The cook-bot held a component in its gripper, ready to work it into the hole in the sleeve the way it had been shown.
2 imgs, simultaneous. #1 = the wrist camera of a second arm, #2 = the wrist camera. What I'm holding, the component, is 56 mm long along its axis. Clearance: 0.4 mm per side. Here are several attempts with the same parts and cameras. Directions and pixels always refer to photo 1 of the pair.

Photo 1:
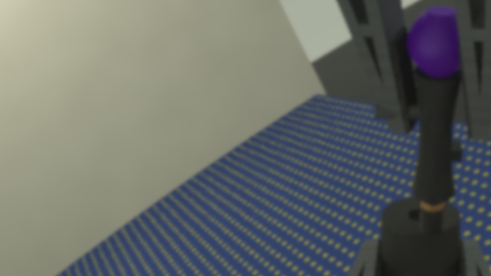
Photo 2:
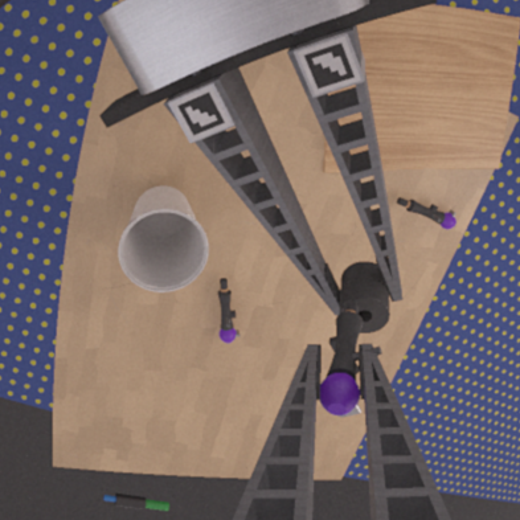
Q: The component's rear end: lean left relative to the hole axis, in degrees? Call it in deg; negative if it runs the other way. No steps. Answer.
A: -2

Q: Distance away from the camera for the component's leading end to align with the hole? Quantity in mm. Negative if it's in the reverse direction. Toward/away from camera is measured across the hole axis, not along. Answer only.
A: 8.1

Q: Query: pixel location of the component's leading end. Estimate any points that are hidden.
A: (431, 228)

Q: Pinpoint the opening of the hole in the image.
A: (420, 214)

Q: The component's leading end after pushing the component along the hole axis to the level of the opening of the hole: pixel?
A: (431, 229)

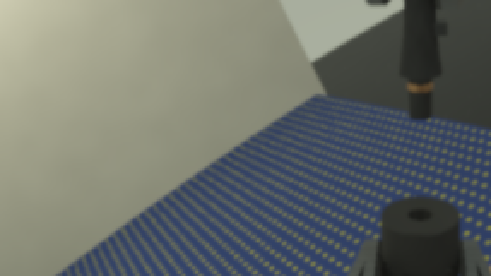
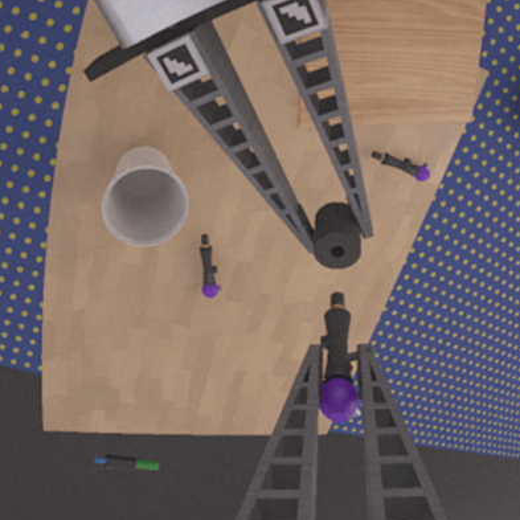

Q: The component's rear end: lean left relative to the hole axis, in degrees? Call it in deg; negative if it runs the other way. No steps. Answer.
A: 0

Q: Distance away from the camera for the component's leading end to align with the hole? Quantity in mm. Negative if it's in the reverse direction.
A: 0.0

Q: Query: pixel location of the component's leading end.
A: (420, 116)

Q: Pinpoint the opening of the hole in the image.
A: (420, 214)

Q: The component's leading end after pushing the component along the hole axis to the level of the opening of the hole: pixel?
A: (420, 214)

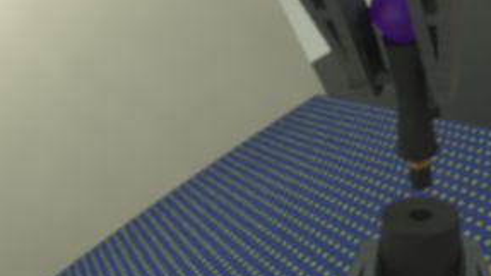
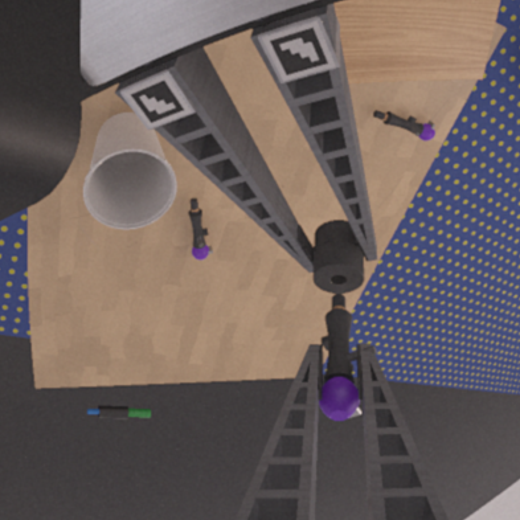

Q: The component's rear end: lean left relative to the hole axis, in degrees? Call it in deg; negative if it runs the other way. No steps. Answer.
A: 5

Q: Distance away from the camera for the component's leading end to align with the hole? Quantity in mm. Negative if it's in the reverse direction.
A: -0.4

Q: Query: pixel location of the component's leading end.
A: (421, 183)

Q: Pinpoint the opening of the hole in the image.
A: (420, 214)

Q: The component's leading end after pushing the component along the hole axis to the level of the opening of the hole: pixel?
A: (421, 213)
